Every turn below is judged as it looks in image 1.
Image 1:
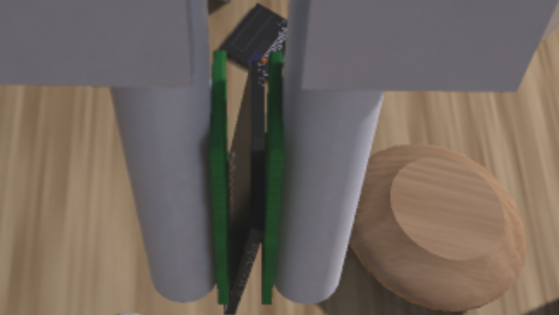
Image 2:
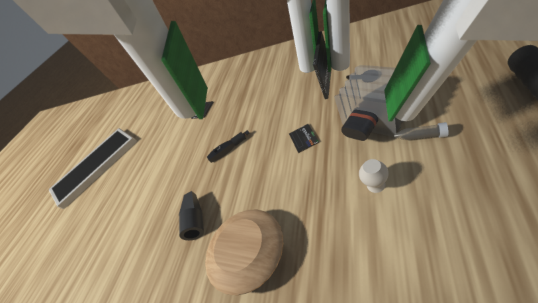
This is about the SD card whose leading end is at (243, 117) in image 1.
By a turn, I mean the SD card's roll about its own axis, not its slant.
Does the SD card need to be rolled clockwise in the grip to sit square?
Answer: No

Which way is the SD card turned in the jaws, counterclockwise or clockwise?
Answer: Clockwise
